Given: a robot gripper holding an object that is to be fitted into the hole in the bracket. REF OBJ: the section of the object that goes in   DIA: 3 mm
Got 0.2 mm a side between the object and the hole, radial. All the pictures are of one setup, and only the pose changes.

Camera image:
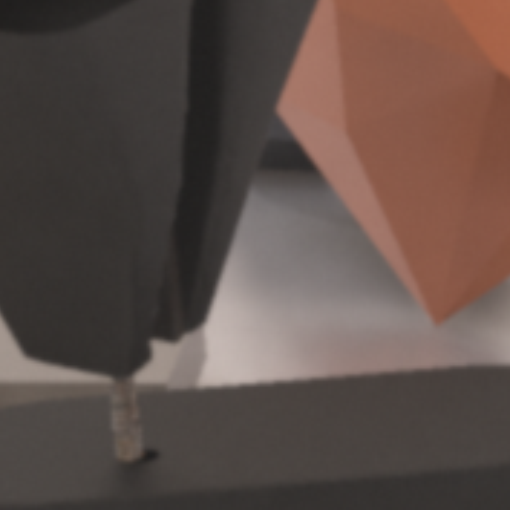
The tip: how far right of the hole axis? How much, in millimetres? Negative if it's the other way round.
-2

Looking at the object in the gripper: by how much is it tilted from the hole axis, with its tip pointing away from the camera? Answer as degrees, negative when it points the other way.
-3

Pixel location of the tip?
(129, 455)

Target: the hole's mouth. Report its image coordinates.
(145, 455)

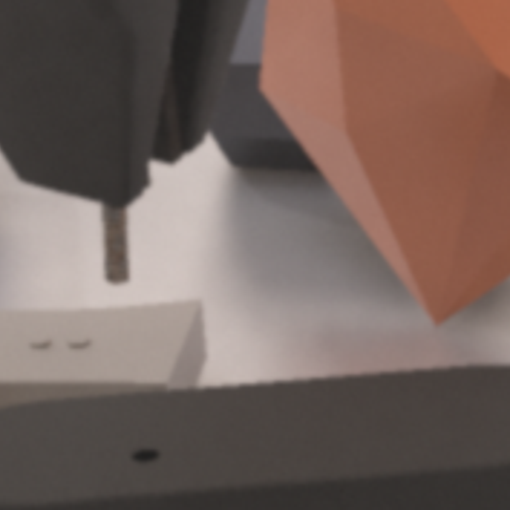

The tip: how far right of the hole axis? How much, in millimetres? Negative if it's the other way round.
-1

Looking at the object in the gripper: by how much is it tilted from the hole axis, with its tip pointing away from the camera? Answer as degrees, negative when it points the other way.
4

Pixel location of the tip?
(117, 279)

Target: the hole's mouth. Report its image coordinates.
(145, 455)

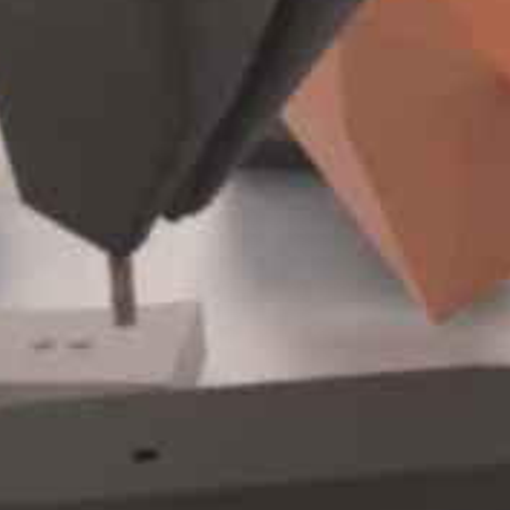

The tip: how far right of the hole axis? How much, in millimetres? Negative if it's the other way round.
-1

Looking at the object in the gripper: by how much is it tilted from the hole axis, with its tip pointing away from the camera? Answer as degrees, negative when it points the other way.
-2

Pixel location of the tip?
(125, 323)

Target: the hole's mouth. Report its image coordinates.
(145, 455)

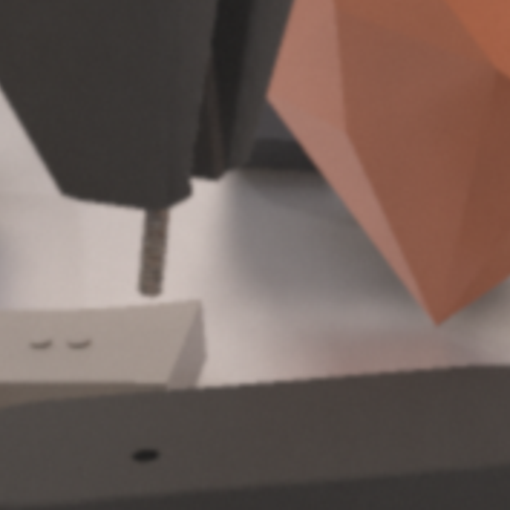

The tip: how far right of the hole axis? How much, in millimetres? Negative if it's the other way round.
2

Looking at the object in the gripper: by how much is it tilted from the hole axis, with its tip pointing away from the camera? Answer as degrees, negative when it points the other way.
7

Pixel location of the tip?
(149, 291)

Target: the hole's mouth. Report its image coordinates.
(145, 455)

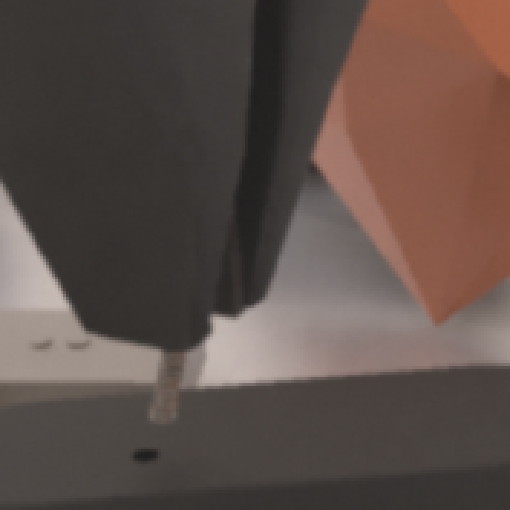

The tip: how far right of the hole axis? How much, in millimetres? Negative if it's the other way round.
2

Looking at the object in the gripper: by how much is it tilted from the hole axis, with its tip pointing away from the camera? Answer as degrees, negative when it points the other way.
11

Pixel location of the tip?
(161, 417)

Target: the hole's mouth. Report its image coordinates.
(145, 455)

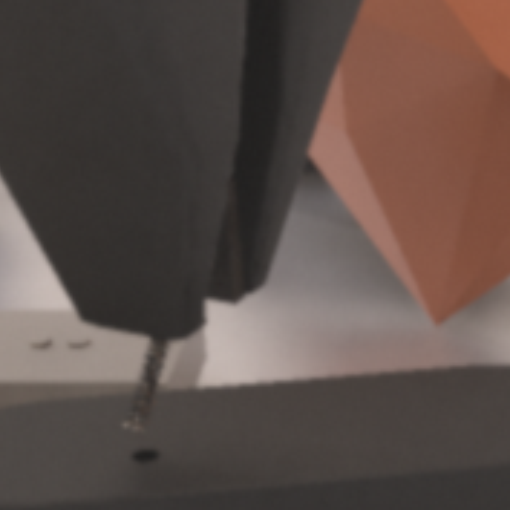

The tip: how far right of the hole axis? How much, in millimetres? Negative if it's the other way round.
-1

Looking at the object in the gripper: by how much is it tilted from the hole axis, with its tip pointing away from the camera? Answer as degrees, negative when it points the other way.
-27

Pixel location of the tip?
(134, 429)

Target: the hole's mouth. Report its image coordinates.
(145, 455)

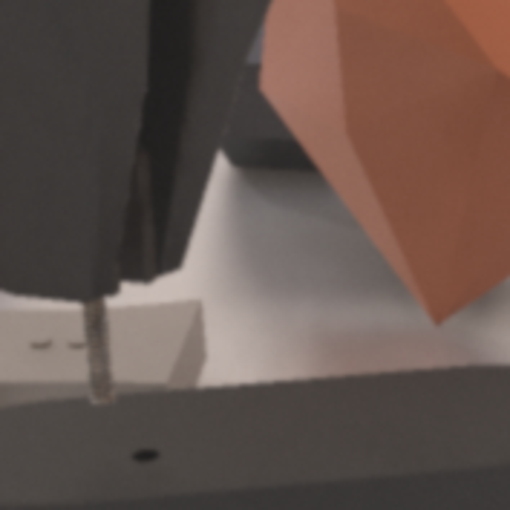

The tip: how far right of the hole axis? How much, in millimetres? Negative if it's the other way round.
-4

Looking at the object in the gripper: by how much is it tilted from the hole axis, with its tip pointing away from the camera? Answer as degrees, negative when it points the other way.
-10

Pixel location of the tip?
(102, 400)

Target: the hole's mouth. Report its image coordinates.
(145, 455)
